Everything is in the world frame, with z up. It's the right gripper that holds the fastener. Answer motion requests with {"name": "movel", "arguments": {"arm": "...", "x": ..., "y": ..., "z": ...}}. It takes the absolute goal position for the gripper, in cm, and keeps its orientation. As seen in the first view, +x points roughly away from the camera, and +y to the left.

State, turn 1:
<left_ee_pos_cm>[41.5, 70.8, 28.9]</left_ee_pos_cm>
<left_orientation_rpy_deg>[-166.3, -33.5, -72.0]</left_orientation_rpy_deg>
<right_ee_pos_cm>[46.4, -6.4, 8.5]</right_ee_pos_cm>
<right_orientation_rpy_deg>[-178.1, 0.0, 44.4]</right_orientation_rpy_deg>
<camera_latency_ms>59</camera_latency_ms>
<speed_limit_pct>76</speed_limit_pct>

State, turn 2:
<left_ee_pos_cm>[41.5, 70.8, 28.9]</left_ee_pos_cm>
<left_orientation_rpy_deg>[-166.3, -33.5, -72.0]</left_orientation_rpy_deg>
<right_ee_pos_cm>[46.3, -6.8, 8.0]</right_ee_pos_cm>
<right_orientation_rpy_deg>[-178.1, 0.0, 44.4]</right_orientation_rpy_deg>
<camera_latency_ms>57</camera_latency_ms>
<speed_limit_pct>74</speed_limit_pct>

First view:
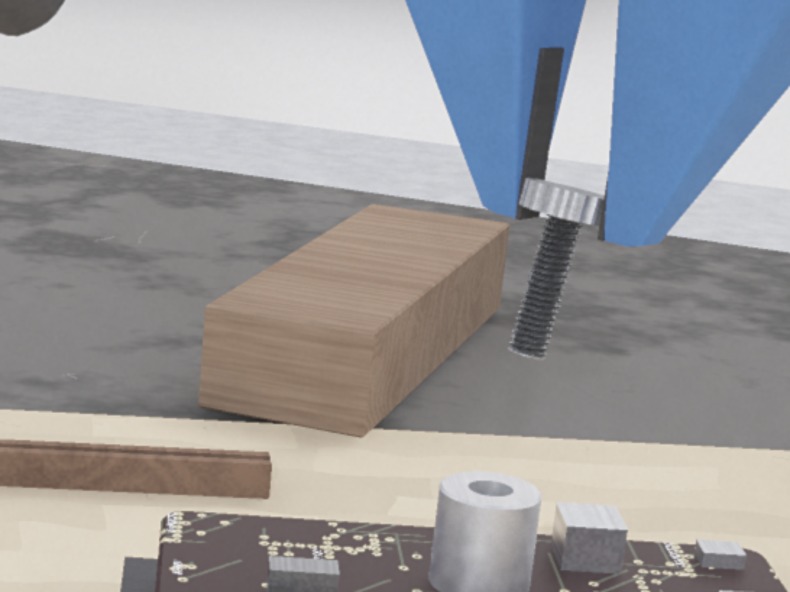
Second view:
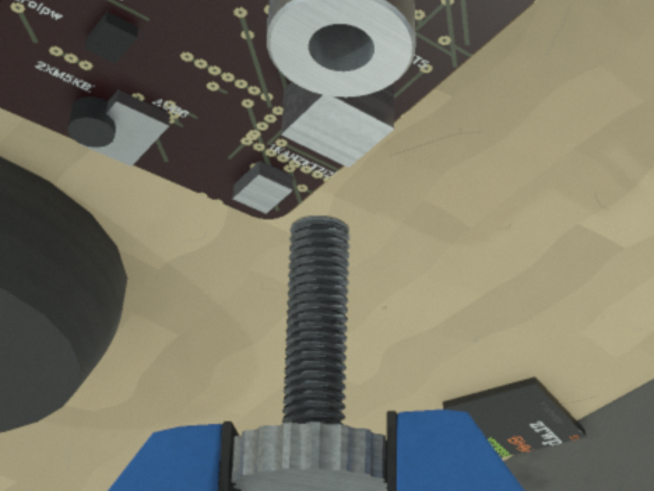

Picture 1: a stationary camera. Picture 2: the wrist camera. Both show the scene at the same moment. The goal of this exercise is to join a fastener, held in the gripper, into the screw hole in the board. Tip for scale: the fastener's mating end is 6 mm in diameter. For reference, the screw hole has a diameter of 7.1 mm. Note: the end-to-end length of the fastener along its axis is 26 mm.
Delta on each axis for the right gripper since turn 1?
[-0.1, -0.4, -0.5]
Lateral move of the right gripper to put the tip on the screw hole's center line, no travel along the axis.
{"name": "movel", "arguments": {"arm": "right", "x": 46.3, "y": -6.5, "z": 8.0}}
